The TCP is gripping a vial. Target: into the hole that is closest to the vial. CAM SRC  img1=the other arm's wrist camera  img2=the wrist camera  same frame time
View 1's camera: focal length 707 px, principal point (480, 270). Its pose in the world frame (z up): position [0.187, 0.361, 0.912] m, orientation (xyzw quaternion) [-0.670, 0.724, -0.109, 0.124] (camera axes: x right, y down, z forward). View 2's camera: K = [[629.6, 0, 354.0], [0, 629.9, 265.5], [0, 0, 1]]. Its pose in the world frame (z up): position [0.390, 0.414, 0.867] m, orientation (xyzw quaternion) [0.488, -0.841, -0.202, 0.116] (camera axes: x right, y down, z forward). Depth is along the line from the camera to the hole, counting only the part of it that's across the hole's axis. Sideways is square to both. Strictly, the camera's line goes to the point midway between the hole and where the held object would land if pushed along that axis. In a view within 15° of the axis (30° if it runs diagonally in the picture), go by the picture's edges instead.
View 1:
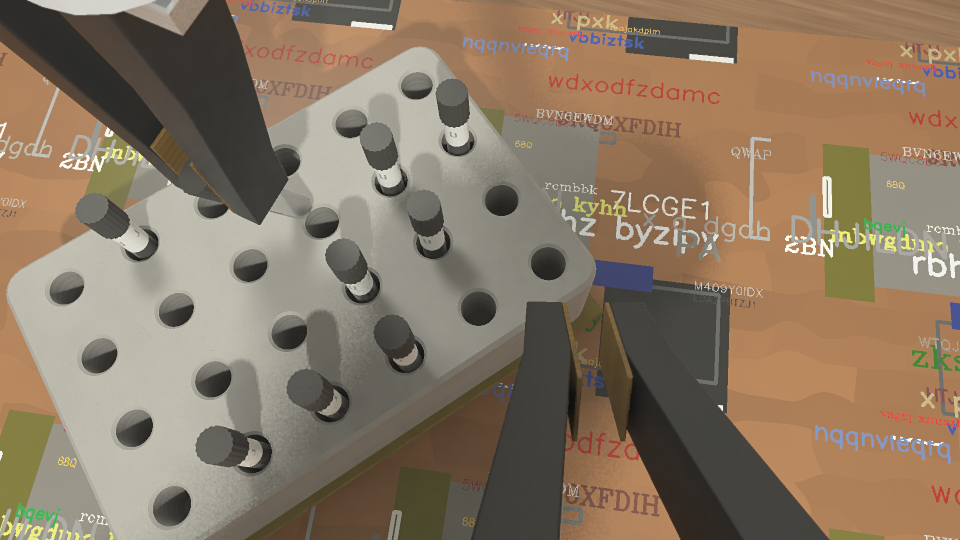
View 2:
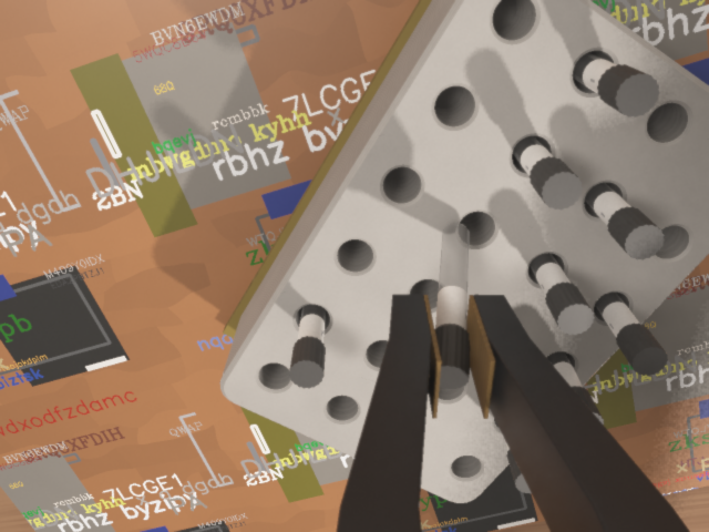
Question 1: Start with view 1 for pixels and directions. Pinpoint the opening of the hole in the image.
(321, 221)
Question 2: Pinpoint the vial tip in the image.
(302, 207)
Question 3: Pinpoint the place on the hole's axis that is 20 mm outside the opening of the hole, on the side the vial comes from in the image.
(307, 199)
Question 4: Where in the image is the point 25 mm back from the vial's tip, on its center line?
(262, 196)
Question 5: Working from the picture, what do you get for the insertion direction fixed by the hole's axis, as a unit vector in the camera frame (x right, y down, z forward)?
[0.03, 0.32, 0.95]
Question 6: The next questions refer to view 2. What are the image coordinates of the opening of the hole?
(477, 229)
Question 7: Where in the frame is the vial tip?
(455, 231)
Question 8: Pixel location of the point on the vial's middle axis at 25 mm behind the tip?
(453, 286)
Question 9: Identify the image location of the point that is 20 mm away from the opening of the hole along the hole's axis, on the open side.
(487, 255)
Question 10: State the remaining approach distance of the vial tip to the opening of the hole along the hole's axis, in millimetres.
3.4 mm
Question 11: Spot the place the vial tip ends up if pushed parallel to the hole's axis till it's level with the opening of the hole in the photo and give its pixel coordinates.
(454, 227)
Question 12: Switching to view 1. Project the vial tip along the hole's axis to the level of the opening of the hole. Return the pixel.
(304, 211)
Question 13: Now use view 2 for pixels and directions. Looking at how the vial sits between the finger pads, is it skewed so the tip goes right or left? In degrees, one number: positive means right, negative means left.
8
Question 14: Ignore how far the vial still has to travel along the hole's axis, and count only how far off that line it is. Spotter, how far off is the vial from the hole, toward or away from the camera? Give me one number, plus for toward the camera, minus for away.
+3.9 mm
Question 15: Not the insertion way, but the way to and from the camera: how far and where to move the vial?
3.9 mm farther from the camera
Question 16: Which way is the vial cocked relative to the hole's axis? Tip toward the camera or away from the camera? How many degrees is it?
15 deg toward
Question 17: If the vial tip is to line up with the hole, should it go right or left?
right
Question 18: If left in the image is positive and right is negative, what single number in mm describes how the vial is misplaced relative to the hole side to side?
+6.8 mm
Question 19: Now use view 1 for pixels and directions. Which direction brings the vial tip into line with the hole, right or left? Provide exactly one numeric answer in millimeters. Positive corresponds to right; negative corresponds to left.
6.7
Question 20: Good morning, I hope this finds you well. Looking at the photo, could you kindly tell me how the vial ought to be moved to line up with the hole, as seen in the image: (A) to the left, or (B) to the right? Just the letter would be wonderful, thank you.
B
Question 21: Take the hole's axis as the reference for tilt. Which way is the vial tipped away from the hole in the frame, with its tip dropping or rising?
rising
